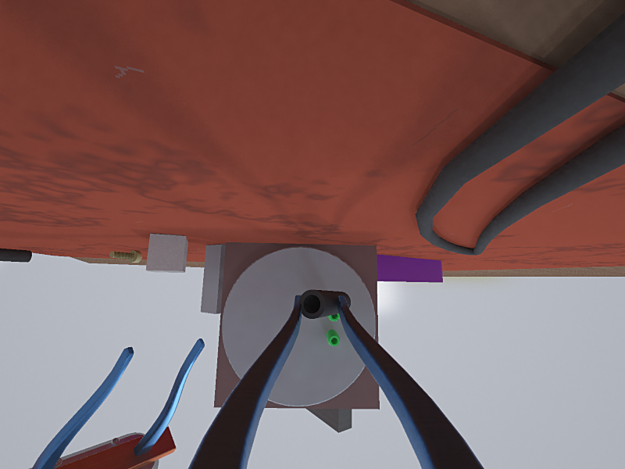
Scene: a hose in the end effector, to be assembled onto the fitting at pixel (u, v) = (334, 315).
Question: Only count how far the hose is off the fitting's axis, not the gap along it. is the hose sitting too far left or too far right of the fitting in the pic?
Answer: too far right

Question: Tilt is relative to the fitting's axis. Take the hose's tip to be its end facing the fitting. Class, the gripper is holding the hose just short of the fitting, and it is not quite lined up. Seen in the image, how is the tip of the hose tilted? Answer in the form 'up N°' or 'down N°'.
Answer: down 3°

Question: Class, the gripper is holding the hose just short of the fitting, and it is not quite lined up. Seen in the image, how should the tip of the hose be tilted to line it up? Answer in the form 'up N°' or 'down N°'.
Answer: up 3°

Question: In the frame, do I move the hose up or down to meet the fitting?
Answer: down

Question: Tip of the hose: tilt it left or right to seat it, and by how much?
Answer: Left by 22°

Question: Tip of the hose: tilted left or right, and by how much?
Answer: Right by 22°
